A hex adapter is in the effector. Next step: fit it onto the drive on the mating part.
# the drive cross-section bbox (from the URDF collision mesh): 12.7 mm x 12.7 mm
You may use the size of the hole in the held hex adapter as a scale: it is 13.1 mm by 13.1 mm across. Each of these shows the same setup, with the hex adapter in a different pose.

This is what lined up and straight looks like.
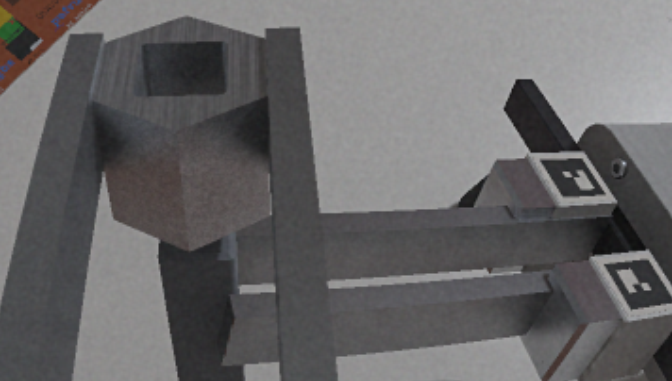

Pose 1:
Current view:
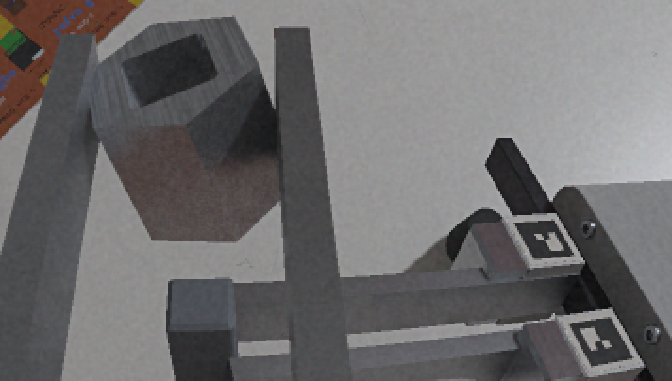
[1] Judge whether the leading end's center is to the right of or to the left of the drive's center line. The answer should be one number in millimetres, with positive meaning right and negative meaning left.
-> 4.7

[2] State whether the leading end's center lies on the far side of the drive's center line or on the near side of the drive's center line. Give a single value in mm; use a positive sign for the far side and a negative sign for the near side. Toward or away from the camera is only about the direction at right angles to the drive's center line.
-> -3.1

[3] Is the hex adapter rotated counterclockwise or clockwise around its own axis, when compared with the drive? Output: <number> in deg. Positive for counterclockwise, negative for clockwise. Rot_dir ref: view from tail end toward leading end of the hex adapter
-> 14.2
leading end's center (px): (215, 185)
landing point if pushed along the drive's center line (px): (225, 311)

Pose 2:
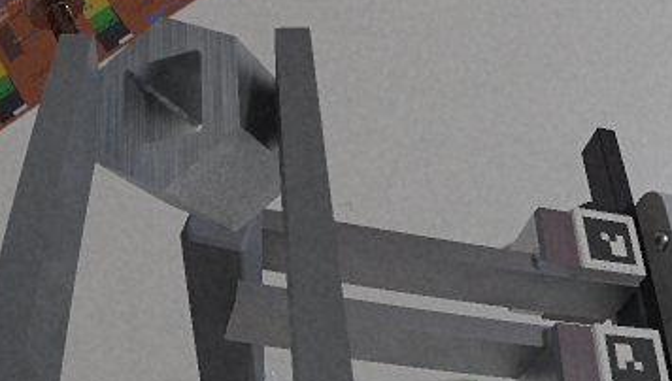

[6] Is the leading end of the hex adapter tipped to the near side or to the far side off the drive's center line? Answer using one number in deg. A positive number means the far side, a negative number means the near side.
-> 22.2

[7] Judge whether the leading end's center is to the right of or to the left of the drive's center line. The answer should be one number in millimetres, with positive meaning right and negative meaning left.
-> 2.5

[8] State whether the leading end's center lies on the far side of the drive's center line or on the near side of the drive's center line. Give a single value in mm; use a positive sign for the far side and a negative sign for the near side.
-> -3.9

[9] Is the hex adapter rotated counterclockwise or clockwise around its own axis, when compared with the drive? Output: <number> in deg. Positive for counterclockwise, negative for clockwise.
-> 13.8
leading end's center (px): (231, 152)
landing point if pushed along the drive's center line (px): (235, 231)

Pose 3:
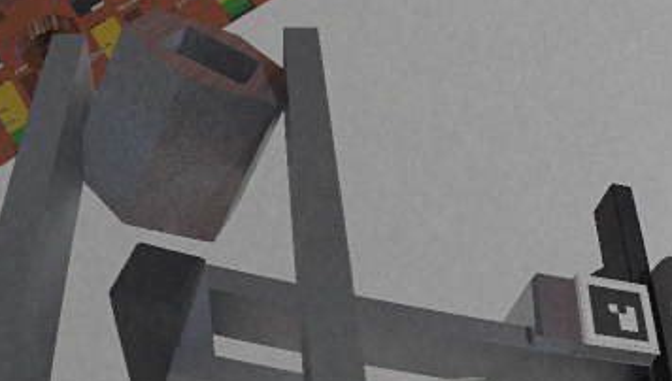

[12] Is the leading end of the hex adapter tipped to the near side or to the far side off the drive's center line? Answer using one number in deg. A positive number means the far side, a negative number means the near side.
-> -11.1

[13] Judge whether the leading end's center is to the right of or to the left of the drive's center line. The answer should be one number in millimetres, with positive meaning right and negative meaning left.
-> 1.8

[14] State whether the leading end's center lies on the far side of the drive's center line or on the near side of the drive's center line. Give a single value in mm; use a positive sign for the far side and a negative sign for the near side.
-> 3.6

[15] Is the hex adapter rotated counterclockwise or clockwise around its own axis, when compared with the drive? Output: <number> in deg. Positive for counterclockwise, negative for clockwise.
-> 1.3
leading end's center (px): (155, 188)
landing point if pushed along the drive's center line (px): (165, 255)

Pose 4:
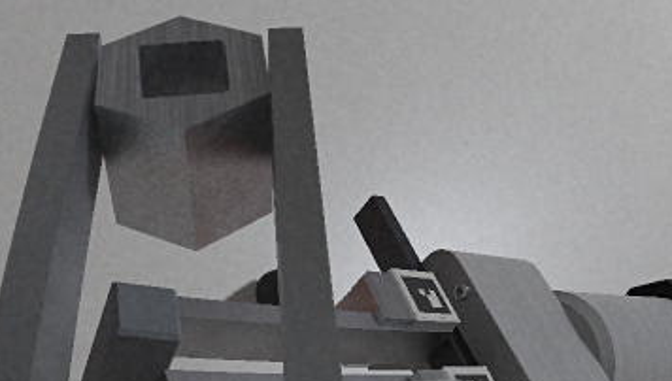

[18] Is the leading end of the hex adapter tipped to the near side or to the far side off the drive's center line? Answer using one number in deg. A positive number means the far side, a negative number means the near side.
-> 7.7

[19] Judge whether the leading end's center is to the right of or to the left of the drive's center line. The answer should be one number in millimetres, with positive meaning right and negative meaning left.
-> 0.0

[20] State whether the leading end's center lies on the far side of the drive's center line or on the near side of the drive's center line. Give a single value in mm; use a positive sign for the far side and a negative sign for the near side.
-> 0.0

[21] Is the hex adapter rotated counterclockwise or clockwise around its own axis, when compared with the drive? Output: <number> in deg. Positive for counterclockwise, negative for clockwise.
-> -3.3
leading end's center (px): (192, 188)
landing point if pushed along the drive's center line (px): (147, 308)

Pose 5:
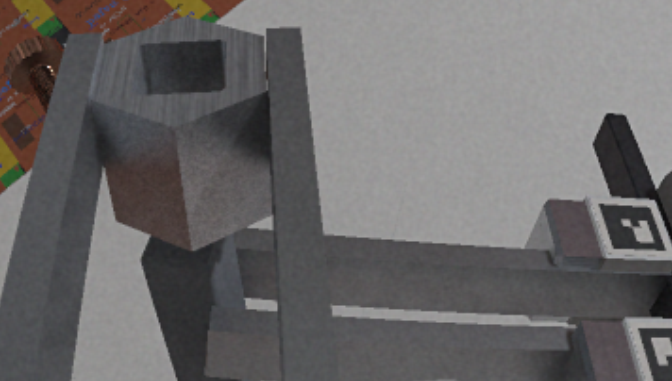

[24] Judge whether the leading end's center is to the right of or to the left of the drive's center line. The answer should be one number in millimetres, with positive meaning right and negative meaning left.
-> 3.3

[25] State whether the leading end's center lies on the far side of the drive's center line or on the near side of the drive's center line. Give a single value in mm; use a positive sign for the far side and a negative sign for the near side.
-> 0.3

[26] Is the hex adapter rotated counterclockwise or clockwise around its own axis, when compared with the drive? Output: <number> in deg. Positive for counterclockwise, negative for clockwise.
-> 14.2
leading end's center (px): (195, 189)
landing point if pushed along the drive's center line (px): (203, 230)

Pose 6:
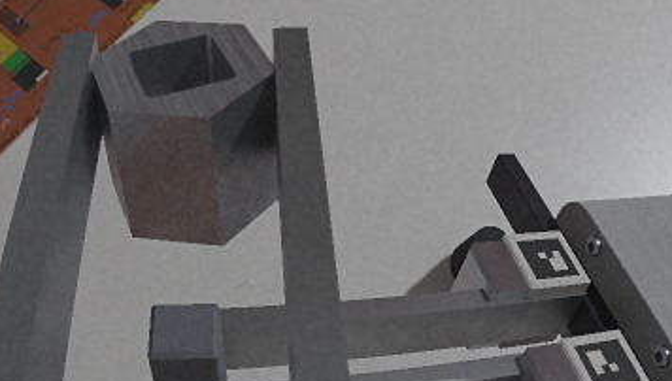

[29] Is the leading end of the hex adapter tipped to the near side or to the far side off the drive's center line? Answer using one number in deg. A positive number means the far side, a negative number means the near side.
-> -1.7

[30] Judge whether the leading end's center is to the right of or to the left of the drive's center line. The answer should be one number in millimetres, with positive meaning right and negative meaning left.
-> 5.2

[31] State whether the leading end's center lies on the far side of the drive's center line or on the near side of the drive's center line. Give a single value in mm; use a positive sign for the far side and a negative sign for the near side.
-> 3.4

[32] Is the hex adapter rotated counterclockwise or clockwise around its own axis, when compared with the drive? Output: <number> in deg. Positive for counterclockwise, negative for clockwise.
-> 19.1
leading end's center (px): (195, 190)
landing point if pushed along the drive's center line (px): (209, 309)

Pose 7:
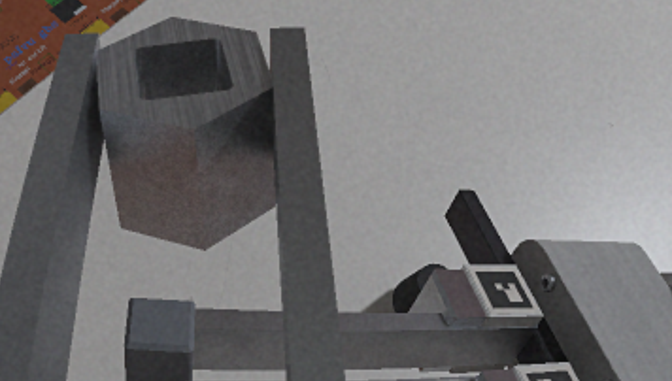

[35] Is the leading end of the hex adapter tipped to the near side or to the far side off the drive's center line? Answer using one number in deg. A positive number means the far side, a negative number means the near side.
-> 3.3

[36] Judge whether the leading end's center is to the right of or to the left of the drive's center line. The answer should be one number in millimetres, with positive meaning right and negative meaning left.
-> 4.7

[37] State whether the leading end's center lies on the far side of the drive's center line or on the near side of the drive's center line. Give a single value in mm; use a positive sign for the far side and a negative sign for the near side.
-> 0.6

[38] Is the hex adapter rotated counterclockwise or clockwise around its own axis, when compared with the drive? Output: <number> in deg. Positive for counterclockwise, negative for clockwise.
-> 9.5
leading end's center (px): (192, 188)
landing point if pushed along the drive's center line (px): (186, 319)
